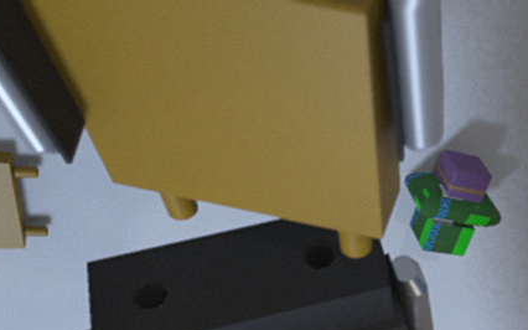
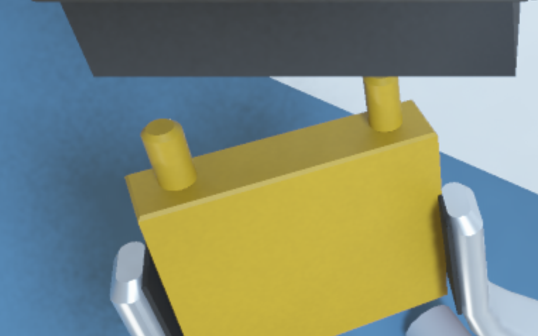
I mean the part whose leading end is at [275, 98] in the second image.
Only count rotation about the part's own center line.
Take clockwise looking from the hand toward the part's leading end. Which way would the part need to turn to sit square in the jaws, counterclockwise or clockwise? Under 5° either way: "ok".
counterclockwise
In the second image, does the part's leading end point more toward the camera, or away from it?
toward
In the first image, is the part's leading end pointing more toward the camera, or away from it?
away
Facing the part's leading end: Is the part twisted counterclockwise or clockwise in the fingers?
counterclockwise
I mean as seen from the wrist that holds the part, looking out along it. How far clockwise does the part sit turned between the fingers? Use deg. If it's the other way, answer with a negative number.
13
